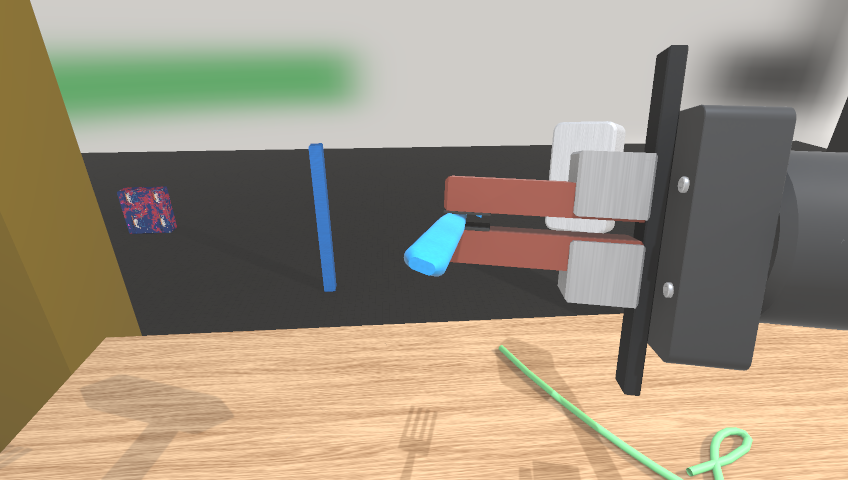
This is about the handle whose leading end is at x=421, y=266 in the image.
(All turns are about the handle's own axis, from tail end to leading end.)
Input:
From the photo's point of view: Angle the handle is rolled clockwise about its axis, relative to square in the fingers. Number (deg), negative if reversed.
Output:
18

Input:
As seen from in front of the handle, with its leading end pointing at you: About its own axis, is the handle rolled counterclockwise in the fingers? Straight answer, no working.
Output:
no

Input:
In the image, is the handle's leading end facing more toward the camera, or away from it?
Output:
toward
